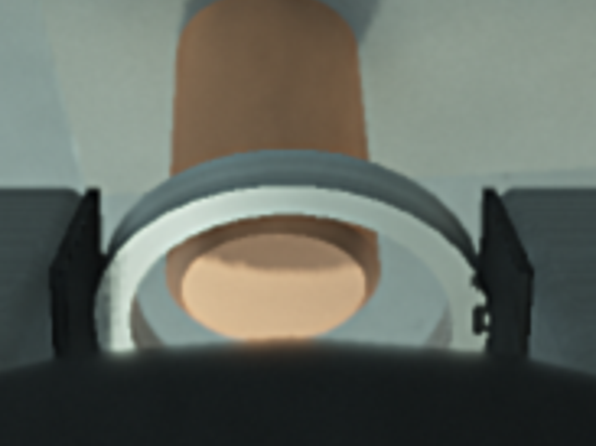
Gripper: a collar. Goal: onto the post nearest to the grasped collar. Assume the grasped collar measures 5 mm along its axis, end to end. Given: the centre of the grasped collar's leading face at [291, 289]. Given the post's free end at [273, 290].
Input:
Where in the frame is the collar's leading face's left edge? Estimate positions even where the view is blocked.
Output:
[103, 289]
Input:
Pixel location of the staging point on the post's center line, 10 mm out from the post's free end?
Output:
[276, 372]
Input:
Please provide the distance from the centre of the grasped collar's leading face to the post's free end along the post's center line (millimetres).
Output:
8.6 mm
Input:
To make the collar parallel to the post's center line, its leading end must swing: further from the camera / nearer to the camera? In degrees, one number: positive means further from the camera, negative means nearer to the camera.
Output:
-7
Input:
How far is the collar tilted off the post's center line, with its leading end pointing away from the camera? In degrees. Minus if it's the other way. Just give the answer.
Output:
+7
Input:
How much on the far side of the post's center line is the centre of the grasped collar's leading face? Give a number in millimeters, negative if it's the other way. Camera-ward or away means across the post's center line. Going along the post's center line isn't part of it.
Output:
-12.1
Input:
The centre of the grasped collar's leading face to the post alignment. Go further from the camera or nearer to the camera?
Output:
further
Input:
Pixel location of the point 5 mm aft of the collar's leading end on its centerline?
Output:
[290, 330]
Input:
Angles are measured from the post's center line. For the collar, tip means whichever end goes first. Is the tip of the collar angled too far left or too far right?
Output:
Too far right
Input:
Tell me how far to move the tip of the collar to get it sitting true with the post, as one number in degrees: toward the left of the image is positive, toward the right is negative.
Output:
3°
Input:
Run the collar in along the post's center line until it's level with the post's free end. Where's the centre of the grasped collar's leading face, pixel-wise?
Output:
[288, 218]
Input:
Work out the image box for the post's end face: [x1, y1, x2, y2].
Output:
[182, 234, 364, 341]
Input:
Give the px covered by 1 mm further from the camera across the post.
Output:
5.5
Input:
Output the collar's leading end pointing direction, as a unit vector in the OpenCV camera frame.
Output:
[0.02, -0.61, 0.79]
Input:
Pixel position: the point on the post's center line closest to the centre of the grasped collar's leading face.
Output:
[275, 360]
